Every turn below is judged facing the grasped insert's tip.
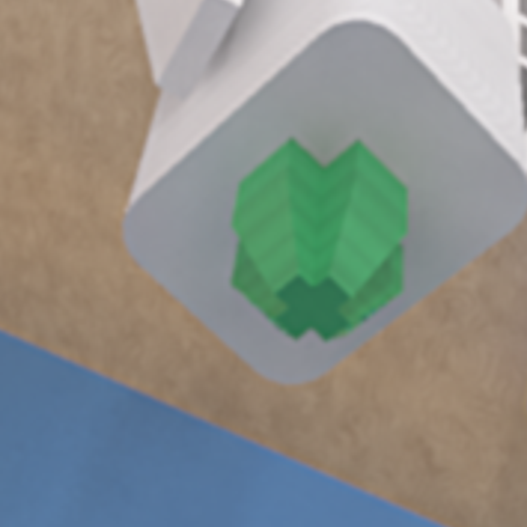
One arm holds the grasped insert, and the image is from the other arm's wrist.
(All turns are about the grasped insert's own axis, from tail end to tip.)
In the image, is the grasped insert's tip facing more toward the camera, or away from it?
toward

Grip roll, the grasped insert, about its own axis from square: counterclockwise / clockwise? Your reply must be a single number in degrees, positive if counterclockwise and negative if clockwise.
-17

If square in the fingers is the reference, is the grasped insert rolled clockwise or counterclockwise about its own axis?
clockwise
